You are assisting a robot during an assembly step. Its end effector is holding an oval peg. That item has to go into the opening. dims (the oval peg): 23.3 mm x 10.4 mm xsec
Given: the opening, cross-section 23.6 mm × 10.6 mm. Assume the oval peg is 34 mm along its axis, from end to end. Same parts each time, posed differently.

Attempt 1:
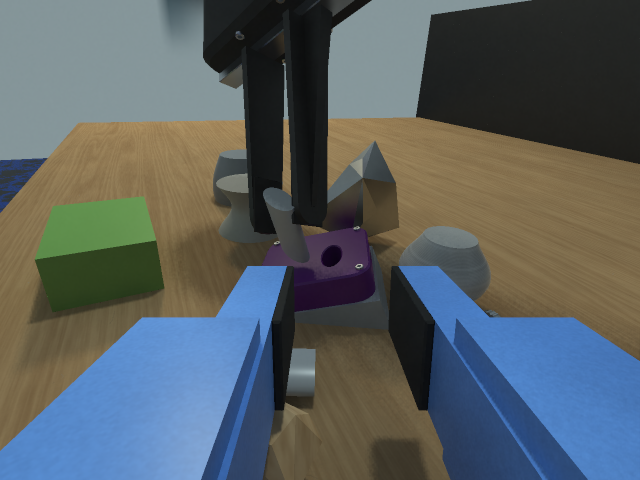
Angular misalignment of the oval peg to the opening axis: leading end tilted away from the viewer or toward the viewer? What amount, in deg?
19° away
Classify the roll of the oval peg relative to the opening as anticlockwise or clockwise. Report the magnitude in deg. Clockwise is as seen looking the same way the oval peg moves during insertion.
36° anticlockwise
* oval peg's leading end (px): (295, 250)
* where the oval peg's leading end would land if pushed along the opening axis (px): (299, 263)

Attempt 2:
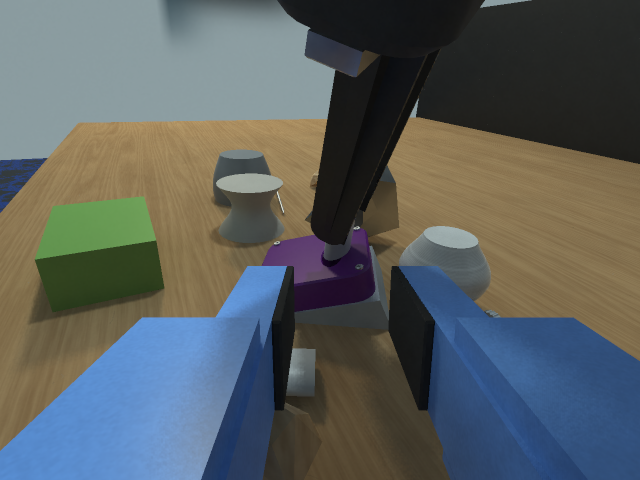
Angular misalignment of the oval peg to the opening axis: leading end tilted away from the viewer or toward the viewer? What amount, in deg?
6° away
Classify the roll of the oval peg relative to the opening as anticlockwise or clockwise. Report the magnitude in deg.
27° clockwise
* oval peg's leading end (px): (337, 250)
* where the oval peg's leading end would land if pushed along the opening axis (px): (338, 254)

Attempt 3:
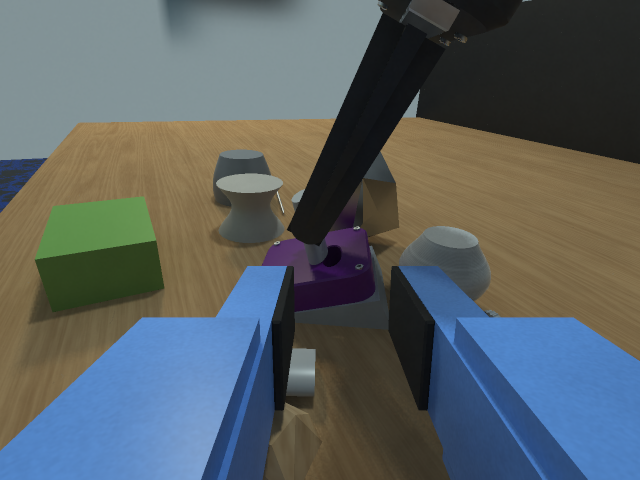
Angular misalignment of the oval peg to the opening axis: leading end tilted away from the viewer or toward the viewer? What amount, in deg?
2° toward
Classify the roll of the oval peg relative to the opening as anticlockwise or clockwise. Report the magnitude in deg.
4° clockwise
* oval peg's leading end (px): (318, 254)
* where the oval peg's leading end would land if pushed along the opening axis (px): (318, 255)

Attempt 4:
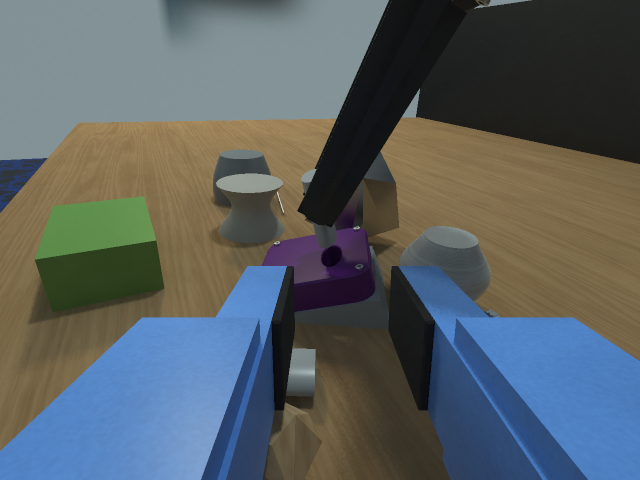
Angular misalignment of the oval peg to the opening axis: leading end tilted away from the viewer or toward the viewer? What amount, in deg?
0°
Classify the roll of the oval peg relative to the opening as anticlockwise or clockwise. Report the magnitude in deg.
0°
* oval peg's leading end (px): (327, 238)
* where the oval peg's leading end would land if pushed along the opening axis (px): (331, 255)

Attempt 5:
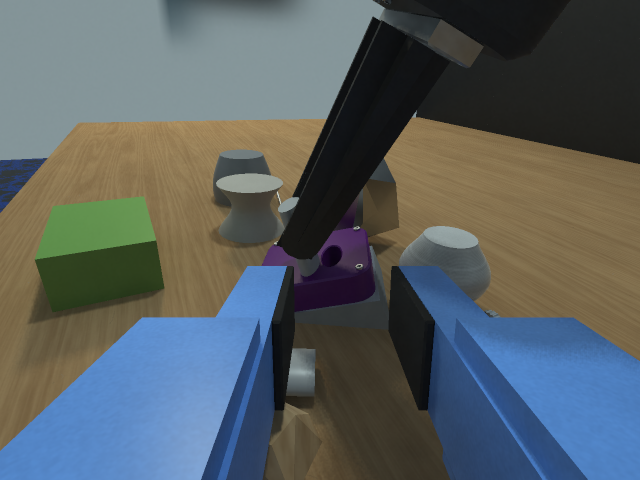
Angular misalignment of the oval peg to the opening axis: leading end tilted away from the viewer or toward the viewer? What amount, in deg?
3° toward
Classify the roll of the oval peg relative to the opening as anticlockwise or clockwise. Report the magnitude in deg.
0°
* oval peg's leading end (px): (310, 265)
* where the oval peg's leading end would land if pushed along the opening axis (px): (310, 266)

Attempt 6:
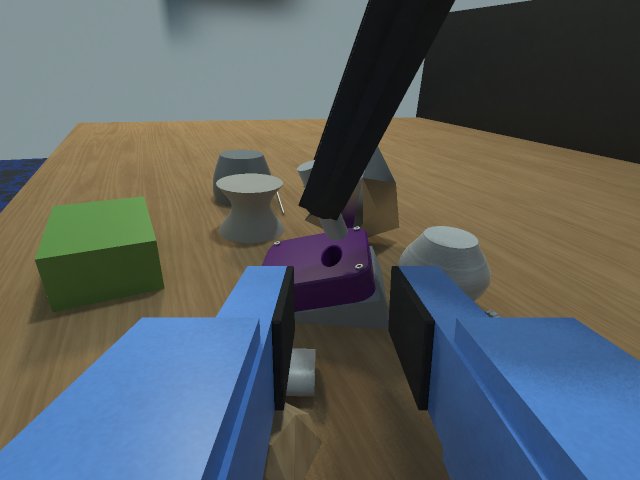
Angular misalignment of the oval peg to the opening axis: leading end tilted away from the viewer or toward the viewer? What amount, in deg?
3° toward
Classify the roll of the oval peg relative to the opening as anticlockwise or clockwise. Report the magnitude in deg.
17° anticlockwise
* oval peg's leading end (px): (336, 231)
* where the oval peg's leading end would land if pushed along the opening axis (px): (344, 265)

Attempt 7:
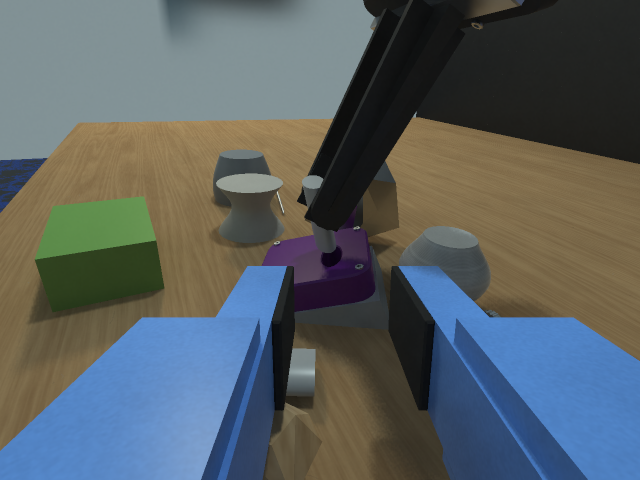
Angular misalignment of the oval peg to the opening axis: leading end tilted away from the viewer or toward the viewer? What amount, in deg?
2° away
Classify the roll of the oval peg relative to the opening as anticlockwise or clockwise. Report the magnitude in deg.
15° anticlockwise
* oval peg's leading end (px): (325, 243)
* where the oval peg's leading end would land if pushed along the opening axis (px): (328, 255)

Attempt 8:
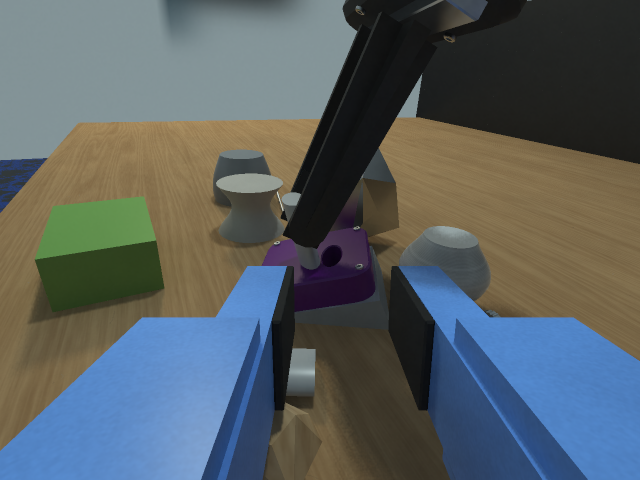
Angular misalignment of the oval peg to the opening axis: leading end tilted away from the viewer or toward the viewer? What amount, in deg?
0°
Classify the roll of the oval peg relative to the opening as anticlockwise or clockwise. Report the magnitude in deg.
20° anticlockwise
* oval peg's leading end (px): (309, 259)
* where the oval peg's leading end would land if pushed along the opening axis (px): (310, 263)
